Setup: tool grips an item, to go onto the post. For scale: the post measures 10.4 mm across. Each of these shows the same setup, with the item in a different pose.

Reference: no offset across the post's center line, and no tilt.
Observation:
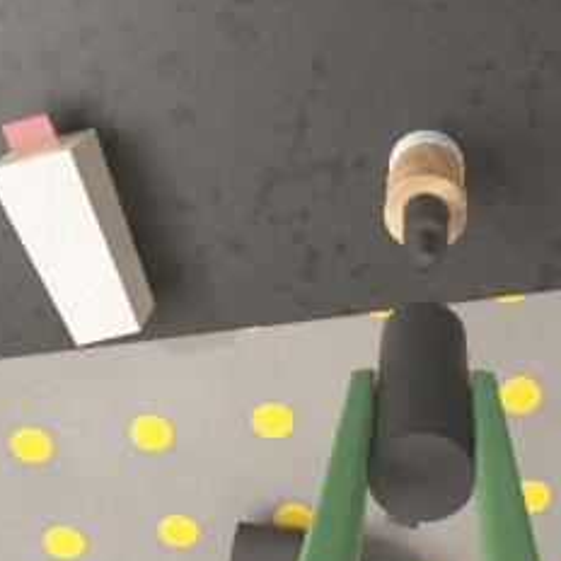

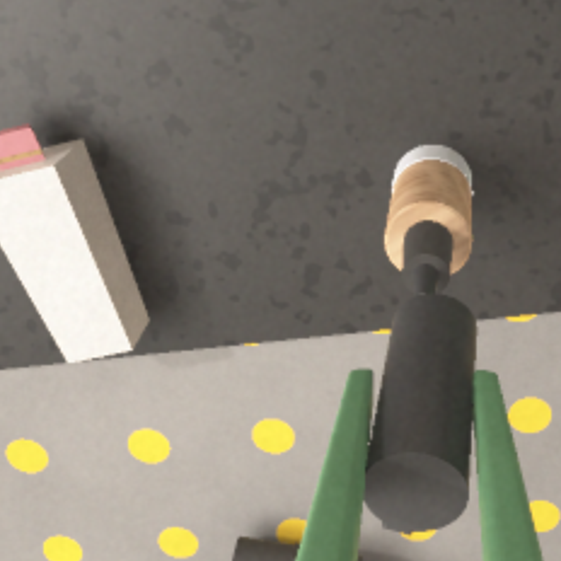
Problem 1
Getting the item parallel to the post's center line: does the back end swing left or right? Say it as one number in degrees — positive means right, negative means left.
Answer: 2.2
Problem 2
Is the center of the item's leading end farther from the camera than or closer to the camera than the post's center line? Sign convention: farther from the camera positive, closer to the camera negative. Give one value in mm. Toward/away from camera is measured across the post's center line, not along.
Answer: -5
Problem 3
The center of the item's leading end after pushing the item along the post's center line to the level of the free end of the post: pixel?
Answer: (437, 279)
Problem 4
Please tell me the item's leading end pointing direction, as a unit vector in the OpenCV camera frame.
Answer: [0.07, -0.48, 0.87]

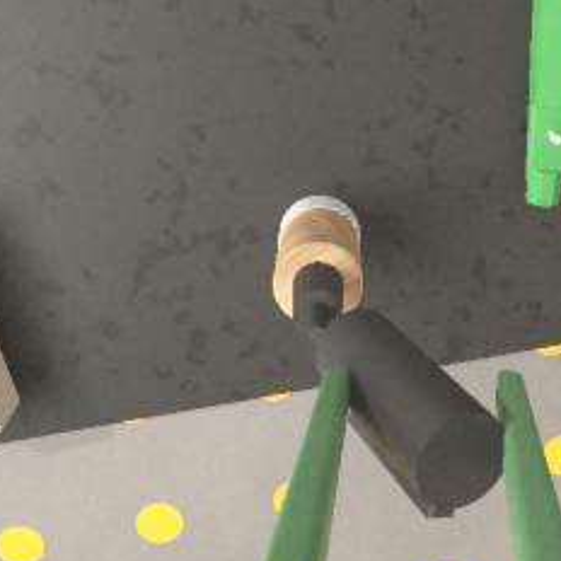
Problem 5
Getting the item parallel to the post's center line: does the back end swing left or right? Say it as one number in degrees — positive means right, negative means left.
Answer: -21.2
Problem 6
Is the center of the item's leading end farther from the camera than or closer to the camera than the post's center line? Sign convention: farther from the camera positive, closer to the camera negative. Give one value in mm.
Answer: -3
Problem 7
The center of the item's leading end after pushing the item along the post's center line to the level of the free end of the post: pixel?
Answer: (353, 315)
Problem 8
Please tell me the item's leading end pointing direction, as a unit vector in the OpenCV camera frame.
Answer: [-0.46, -0.29, 0.84]

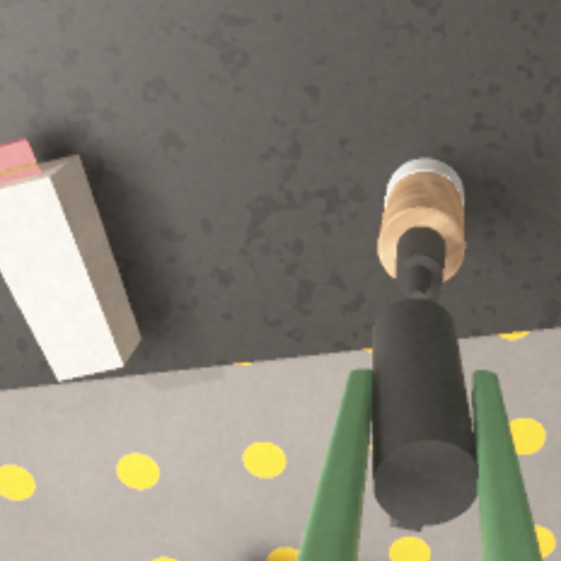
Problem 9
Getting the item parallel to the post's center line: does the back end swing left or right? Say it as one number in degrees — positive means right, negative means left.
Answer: -5.0
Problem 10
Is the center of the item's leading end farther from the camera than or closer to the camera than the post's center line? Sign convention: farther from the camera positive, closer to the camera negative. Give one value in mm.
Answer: -2
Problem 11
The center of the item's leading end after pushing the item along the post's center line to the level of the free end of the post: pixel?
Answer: (417, 288)
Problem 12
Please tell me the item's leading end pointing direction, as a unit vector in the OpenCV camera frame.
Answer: [-0.06, -0.41, 0.91]

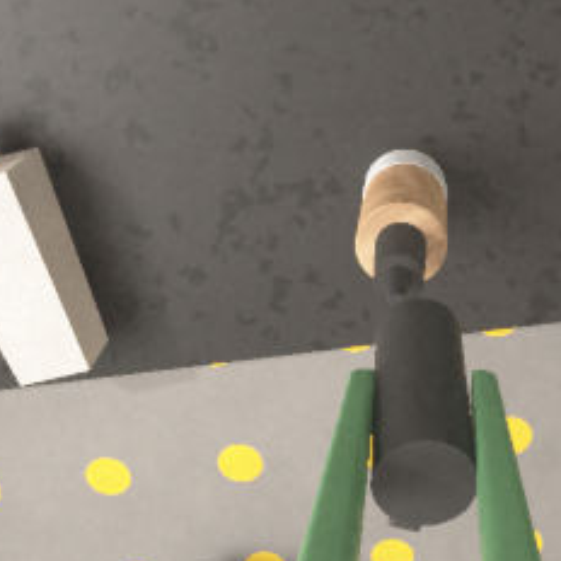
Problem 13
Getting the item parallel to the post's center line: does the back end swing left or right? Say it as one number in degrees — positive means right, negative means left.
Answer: -2.1
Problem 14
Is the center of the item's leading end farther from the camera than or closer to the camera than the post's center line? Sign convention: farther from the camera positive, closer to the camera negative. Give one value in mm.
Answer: 2
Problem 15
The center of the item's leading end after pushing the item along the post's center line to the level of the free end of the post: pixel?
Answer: (419, 310)
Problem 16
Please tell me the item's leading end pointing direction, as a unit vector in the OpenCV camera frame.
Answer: [-0.04, -0.41, 0.91]

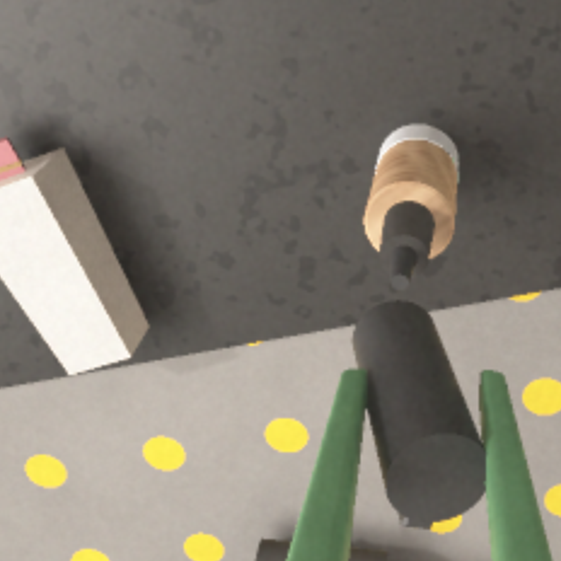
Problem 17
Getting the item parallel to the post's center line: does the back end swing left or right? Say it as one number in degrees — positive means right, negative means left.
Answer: -13.2
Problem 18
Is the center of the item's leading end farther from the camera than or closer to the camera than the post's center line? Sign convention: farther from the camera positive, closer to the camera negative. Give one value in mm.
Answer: 3
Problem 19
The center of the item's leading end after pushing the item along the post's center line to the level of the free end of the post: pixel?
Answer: (400, 297)
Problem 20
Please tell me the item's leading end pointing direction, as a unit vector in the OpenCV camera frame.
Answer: [-0.19, -0.38, 0.90]

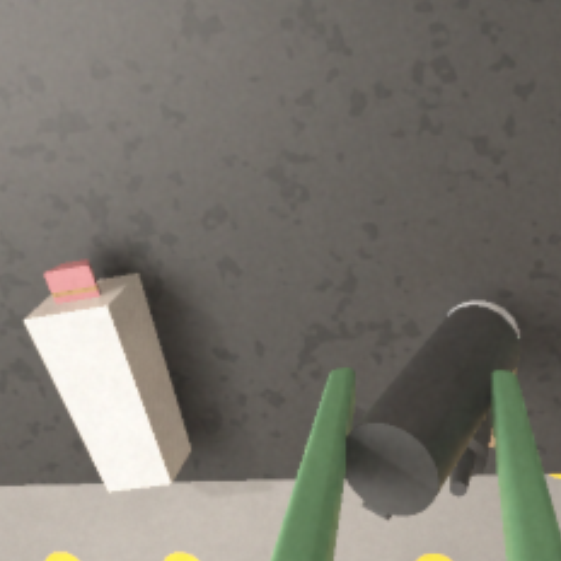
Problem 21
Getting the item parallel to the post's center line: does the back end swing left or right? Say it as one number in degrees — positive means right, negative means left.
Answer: 15.0
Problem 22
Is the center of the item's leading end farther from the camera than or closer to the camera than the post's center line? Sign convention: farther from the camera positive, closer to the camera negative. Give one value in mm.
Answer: -32
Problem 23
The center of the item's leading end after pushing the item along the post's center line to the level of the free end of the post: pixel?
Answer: (481, 336)
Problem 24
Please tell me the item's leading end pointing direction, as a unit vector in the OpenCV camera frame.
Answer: [0.37, -0.33, 0.87]

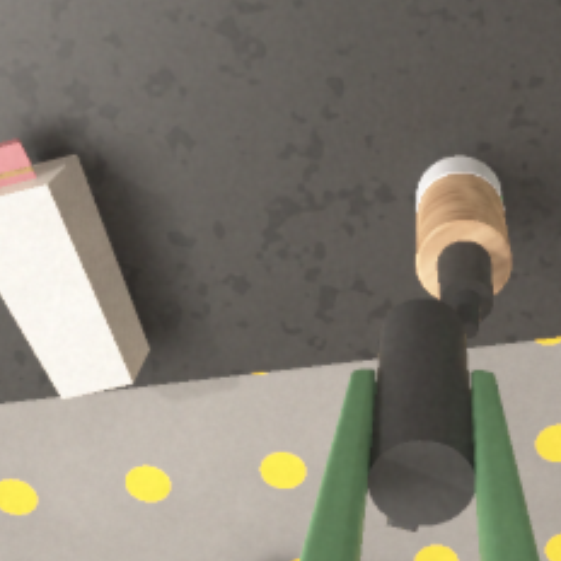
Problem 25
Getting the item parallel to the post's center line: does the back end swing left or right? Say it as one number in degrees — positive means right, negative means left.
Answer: 0.0
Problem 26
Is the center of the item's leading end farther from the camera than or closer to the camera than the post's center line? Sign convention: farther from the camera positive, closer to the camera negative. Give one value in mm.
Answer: 0
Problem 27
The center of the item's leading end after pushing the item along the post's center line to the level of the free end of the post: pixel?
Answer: (423, 333)
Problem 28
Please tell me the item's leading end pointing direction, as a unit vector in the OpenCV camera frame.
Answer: [0.00, -0.41, 0.91]
